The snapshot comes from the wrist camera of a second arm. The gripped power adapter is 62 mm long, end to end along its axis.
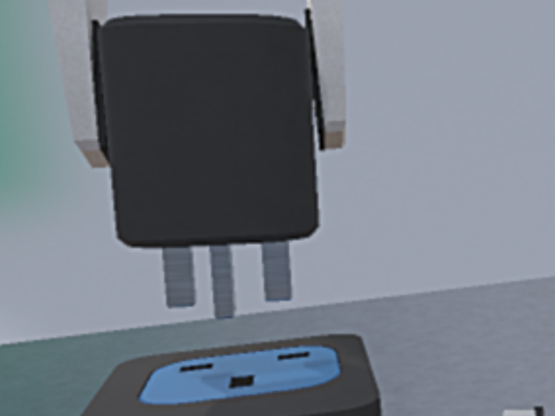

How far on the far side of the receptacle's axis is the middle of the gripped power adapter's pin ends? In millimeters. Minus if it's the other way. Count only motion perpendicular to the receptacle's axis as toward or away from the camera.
6

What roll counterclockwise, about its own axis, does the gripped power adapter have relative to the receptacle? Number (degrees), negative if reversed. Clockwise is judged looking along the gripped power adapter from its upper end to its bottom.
0

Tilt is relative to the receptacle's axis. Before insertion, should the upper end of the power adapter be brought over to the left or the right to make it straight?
left
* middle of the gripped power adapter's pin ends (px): (228, 310)
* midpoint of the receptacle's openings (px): (243, 372)
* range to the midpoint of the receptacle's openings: 21.3 cm
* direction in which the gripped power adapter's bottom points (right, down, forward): [0.03, 0.99, 0.15]
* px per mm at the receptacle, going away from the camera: 1.1
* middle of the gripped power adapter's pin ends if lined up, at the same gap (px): (236, 314)
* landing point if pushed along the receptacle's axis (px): (235, 367)
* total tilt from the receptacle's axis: 3°
